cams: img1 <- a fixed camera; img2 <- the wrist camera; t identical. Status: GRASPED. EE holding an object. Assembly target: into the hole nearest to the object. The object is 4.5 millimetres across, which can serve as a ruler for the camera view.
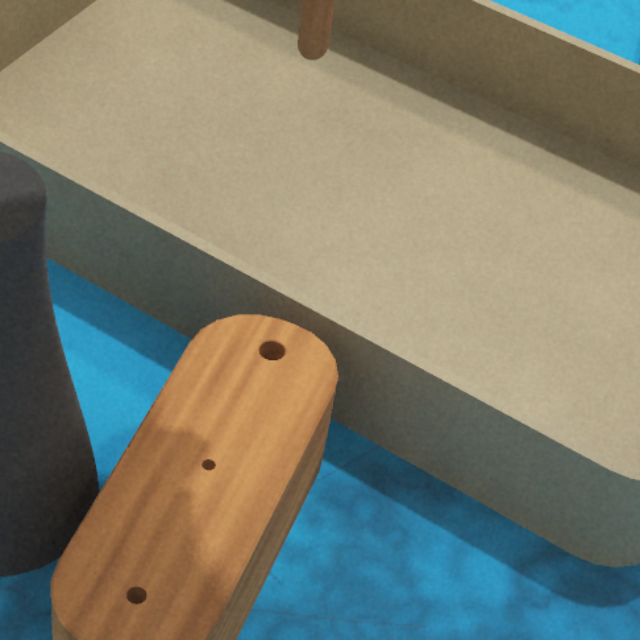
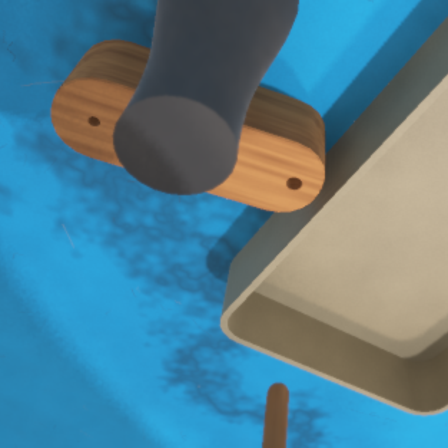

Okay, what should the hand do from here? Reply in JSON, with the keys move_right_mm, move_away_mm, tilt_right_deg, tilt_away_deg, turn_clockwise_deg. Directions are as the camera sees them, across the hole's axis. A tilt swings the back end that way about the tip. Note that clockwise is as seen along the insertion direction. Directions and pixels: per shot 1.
{"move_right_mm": 0.0, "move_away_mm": 0.0, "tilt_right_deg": 0, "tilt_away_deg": 0, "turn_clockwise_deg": 0}
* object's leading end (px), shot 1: (311, 56)
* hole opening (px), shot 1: (272, 350)
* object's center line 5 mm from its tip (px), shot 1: (315, 27)
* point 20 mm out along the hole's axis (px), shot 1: (283, 267)
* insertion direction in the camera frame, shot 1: [-0.03, 0.61, 0.79]
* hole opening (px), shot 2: (293, 184)
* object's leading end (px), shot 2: (278, 384)
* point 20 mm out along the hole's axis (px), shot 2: (290, 233)
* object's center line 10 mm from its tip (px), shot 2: (274, 434)
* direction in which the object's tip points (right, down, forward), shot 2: [0.00, -0.55, 0.84]
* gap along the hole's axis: 62 mm
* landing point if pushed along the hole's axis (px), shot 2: (293, 183)
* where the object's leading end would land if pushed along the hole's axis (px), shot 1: (271, 350)
